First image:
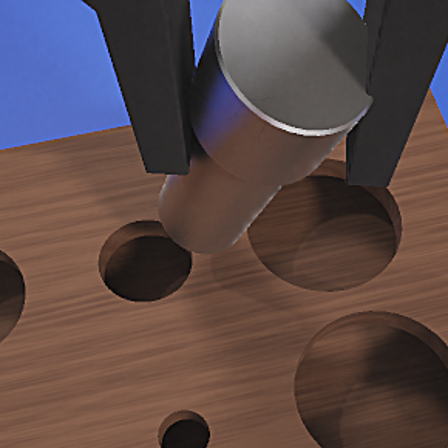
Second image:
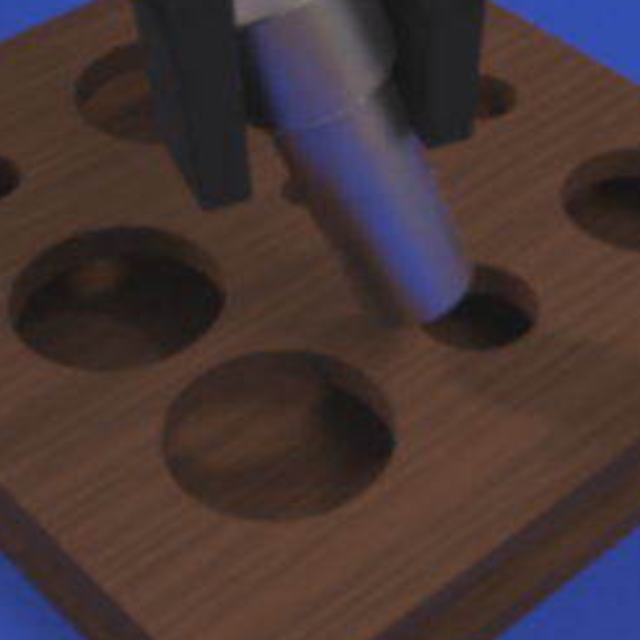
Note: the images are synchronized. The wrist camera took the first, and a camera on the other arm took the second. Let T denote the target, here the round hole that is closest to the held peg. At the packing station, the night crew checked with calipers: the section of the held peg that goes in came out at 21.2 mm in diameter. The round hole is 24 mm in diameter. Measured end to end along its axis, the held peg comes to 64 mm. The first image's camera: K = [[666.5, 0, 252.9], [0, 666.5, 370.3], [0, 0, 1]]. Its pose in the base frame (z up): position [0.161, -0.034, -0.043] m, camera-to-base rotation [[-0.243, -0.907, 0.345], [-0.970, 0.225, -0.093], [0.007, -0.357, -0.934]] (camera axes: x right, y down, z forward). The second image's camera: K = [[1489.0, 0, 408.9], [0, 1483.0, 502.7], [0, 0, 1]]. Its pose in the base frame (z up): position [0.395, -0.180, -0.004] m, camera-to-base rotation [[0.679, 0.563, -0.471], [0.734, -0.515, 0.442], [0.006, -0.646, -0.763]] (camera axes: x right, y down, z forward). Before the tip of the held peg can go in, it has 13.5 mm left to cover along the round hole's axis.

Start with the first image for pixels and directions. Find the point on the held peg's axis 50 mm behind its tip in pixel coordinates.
(269, 101)

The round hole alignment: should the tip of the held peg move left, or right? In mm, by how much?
Left, 15.6 mm

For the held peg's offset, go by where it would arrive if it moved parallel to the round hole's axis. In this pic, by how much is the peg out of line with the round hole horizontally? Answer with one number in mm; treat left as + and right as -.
-15.6 mm

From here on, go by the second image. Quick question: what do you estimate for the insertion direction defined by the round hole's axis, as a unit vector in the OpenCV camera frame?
[-0.01, 0.65, 0.76]

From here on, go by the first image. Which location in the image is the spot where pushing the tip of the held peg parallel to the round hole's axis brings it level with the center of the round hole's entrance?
(204, 244)

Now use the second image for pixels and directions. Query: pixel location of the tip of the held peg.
(418, 292)

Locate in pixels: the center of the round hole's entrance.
(475, 306)

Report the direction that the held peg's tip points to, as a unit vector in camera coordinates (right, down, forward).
[0.35, 0.62, 0.70]

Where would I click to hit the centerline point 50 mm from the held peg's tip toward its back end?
(305, 54)

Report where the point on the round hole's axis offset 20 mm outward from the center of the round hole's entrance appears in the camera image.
(480, 221)

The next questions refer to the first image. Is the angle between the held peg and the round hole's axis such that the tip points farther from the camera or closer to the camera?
Farther

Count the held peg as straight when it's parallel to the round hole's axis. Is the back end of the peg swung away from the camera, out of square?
No

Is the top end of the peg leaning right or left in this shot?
Right.

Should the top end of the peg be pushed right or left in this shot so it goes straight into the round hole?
Left.

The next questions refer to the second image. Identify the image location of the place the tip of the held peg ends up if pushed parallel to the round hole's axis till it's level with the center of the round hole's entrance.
(418, 348)

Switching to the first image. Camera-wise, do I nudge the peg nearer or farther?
nearer

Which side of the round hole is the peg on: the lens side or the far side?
the far side

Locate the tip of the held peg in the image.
(200, 213)

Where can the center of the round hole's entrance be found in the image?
(145, 260)
